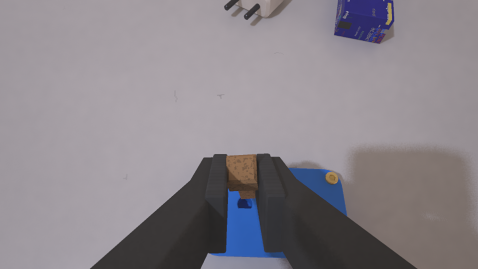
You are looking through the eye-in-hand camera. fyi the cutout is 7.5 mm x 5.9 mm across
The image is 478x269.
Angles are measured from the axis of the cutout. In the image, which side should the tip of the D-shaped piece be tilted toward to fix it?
Left
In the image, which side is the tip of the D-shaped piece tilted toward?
Right
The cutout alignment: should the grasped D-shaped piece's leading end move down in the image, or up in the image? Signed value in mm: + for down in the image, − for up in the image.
0.6
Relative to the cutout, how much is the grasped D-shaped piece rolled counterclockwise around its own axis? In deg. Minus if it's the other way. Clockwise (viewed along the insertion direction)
2.5
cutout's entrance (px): [245, 203]
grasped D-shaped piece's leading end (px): [247, 194]
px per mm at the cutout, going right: 2.0
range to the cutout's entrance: 12.9 cm
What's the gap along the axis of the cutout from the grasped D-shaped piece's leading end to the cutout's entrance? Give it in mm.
Hard to tell from nearly end-on: probably 10 to 24 mm. A look from the side would settle it.
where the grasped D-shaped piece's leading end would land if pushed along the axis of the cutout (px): [246, 202]
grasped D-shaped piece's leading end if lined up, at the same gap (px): [246, 195]
